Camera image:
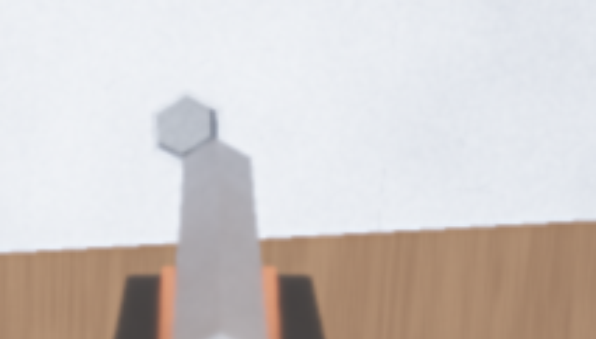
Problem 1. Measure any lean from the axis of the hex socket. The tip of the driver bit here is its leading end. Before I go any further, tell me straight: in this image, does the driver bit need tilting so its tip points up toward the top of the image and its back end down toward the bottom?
No

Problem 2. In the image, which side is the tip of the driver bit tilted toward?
Right

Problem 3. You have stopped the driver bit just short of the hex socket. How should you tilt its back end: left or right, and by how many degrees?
Right, 6°

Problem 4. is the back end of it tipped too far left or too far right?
left

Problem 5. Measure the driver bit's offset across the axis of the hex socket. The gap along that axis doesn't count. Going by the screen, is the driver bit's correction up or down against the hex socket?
The correction is down on the screen.

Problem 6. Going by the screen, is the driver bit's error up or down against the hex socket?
The error is up on the screen.

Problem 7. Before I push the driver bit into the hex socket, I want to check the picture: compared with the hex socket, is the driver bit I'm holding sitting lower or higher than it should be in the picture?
higher

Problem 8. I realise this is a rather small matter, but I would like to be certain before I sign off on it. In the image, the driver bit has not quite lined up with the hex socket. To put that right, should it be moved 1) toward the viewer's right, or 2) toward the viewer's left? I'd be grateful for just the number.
1
